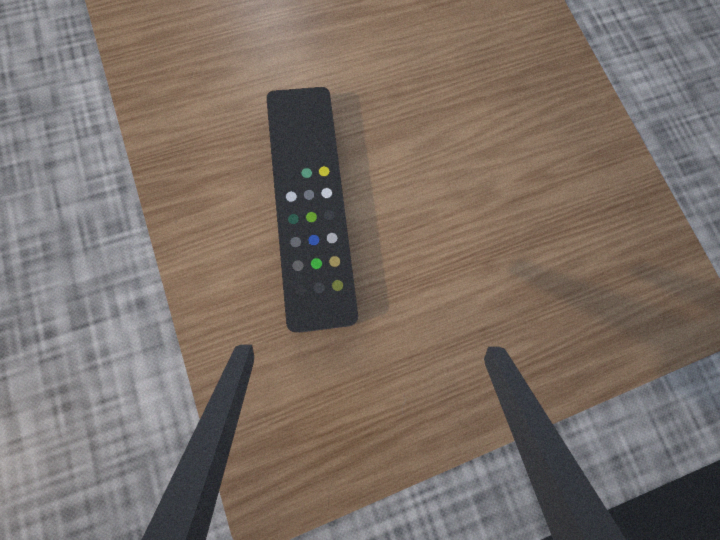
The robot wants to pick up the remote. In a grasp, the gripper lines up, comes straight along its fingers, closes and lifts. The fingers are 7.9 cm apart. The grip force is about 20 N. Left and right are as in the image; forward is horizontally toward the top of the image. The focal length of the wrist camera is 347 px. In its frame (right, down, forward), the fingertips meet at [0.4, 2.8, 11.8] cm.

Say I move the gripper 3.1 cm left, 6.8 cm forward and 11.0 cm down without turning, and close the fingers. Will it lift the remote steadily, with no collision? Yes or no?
Yes

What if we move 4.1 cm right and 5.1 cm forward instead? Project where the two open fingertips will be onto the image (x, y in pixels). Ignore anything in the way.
[375, 208] and [583, 214]

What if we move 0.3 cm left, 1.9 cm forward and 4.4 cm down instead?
[273, 306] and [440, 309]

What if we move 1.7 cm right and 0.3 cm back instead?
[303, 359] and [534, 360]

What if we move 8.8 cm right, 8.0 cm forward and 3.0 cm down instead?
[467, 174] and [627, 180]

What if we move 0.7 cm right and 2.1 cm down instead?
[285, 349] and [483, 350]

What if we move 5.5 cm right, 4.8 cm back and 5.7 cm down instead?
[394, 450] and [555, 449]

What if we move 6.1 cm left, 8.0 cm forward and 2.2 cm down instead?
[133, 158] and [317, 164]

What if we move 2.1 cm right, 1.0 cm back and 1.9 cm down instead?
[319, 375] and [520, 376]
